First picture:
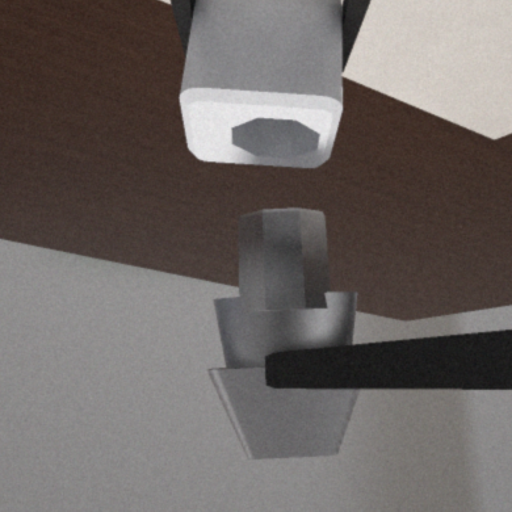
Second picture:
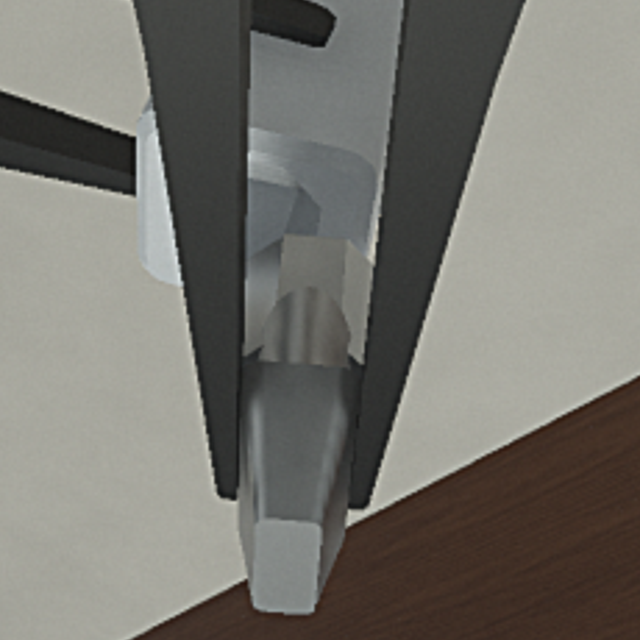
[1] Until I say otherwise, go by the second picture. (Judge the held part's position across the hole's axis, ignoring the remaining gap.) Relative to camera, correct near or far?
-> Far
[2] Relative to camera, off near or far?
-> Near
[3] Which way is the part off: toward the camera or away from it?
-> Toward the camera, 4.2 mm.
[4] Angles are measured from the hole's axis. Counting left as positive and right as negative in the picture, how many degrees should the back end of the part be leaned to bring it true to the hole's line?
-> 7°
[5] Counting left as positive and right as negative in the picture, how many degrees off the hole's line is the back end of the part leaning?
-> -7°
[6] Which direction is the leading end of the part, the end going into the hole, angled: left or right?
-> left
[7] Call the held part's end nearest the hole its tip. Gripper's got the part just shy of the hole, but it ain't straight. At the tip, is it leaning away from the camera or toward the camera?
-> Away
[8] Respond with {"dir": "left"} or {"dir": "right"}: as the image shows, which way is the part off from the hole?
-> {"dir": "right"}
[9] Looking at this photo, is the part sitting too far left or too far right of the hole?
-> It's sitting too far right.
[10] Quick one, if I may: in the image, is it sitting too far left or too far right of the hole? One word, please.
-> right
